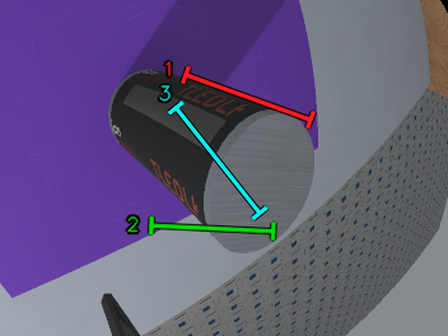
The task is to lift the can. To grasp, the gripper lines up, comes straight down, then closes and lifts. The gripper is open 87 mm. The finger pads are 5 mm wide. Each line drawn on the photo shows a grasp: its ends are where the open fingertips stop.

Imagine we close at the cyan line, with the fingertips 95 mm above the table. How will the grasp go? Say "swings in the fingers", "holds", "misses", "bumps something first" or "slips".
holds
